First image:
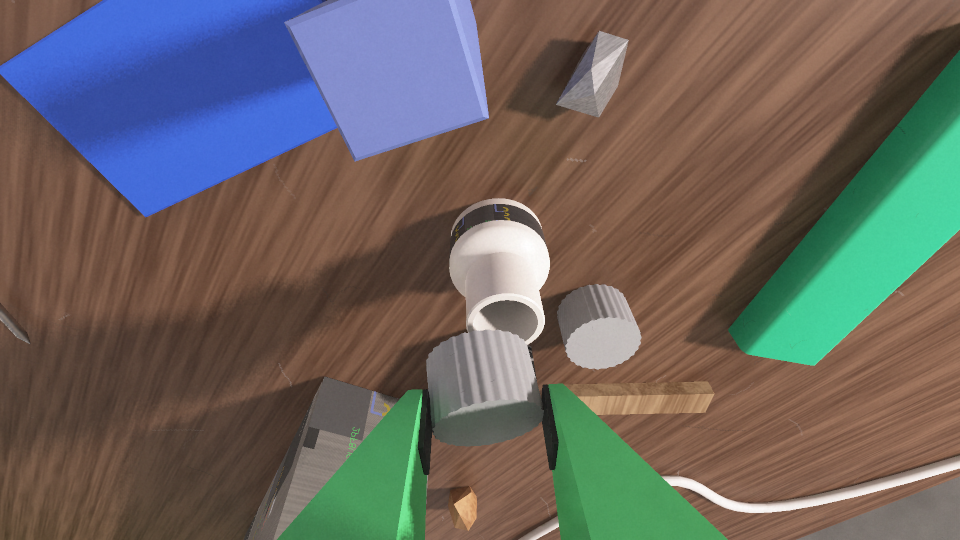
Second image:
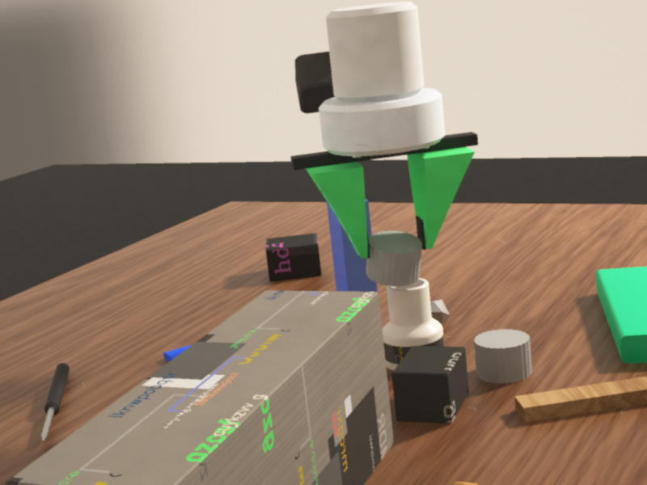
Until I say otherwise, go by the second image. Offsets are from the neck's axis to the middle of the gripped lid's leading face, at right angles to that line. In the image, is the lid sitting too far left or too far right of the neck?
Left
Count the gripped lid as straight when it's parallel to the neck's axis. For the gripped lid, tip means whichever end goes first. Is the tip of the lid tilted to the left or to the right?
The tip is tilted to the left.
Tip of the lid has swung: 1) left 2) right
1
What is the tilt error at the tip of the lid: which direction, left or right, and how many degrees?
Left, 9°
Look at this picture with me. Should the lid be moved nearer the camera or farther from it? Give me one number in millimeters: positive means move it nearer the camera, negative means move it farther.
-6.2 mm
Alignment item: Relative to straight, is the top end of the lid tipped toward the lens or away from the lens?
The top end is tipped 11° toward the lens.
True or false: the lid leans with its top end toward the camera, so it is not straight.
True
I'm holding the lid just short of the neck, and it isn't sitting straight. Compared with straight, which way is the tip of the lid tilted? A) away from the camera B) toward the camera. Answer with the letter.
A
